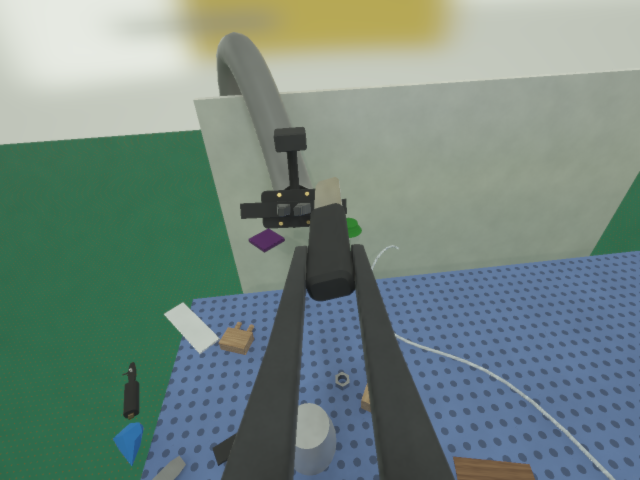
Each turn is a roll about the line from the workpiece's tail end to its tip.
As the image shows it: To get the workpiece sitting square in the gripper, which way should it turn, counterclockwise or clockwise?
Clockwise
